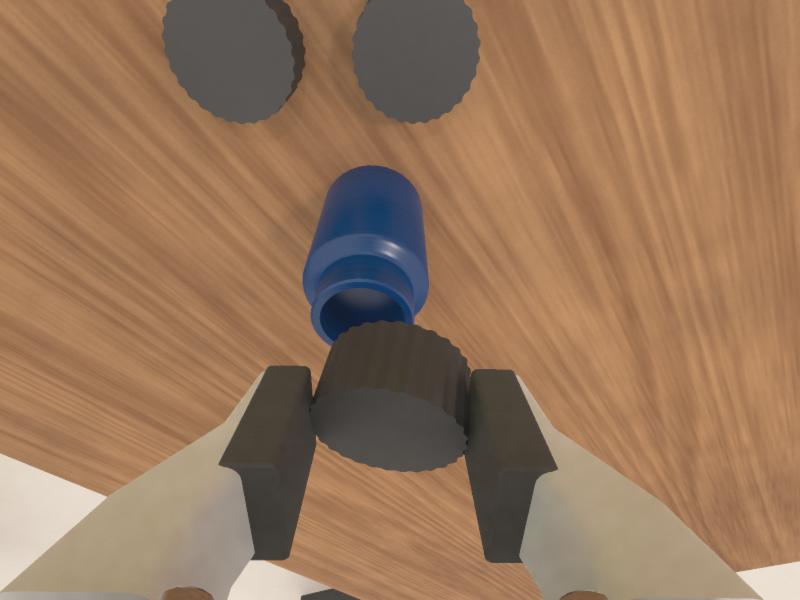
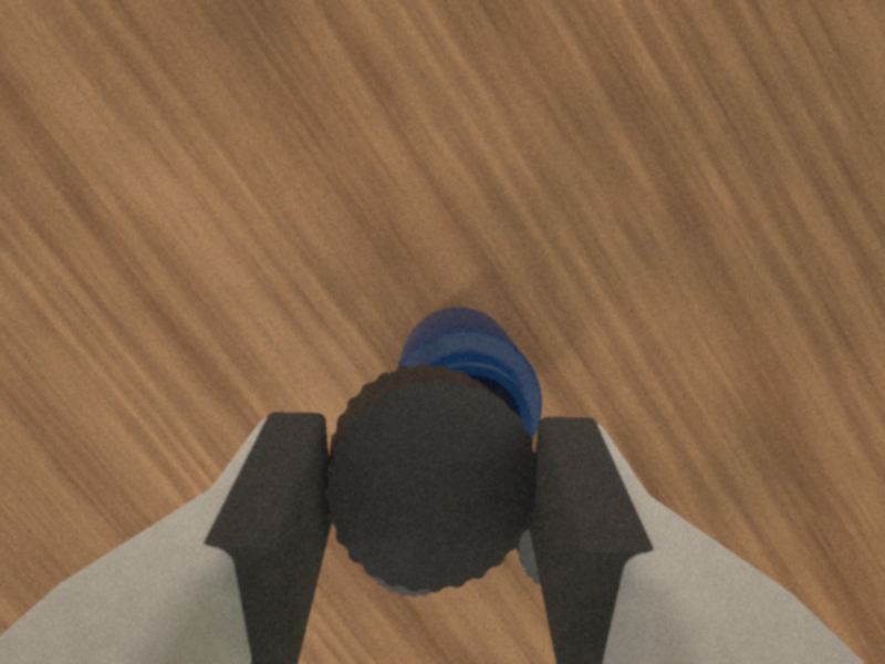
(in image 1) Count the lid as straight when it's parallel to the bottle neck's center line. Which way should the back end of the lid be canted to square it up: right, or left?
It should be canted right.
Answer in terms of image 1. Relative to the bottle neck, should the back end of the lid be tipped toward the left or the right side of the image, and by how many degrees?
Toward the right side, 9 degrees
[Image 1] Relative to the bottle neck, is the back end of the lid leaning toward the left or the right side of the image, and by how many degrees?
Toward the left side, 9 degrees
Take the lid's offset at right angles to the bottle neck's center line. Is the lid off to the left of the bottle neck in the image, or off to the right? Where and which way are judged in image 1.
It's off to the right.
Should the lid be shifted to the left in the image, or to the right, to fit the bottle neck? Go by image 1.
It should be shifted to the left.
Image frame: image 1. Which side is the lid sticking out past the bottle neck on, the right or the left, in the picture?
right
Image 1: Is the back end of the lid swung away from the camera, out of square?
Yes
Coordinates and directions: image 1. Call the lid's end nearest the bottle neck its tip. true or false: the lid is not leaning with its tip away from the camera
true
